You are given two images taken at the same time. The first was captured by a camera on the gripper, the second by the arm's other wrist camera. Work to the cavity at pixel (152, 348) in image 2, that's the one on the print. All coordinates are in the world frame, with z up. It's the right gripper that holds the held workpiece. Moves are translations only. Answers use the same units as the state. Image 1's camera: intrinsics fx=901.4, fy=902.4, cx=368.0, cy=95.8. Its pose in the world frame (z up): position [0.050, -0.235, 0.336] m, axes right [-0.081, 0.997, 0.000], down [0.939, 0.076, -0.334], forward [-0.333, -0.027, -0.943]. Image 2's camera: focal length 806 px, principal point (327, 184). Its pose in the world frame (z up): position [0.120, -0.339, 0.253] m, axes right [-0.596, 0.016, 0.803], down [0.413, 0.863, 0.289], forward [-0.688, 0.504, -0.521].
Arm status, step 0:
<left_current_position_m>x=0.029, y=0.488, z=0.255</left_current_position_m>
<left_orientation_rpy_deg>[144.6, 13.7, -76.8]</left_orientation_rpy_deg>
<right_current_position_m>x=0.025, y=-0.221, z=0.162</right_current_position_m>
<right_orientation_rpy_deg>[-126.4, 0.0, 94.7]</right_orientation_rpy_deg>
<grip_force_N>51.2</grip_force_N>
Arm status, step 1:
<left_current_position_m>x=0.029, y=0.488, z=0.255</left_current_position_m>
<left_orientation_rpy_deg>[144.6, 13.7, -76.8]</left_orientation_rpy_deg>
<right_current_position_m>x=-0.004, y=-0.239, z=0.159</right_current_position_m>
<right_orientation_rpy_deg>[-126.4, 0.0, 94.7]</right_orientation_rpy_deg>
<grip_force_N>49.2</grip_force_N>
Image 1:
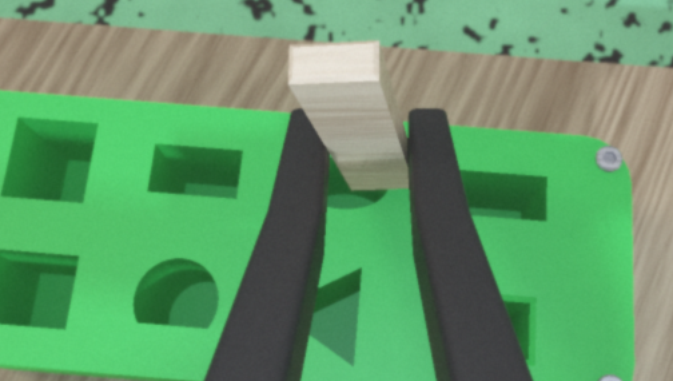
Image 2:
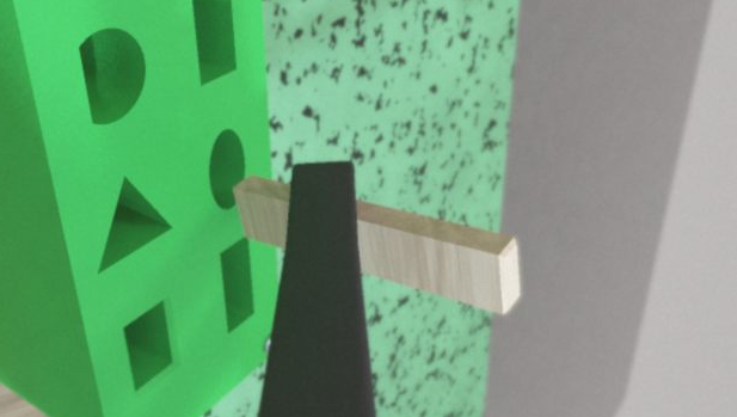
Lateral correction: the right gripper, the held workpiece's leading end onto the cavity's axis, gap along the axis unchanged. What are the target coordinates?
x=0.027, y=-0.214, z=0.159
